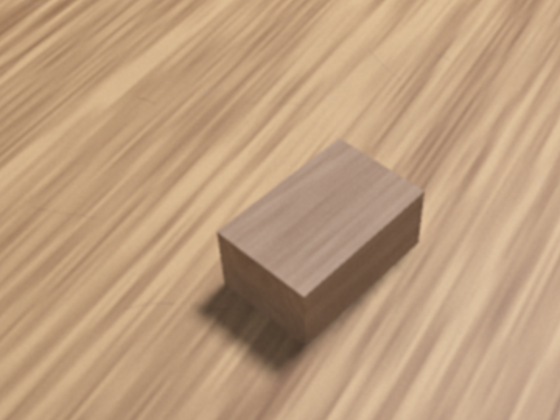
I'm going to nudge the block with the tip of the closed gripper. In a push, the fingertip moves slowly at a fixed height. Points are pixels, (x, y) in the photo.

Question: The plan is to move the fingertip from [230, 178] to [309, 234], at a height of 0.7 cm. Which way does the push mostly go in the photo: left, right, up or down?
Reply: right

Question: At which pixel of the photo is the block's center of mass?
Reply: [323, 237]

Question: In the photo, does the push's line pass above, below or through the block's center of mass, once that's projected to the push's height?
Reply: Through it

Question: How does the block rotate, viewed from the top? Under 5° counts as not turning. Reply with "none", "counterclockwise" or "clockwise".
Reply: none
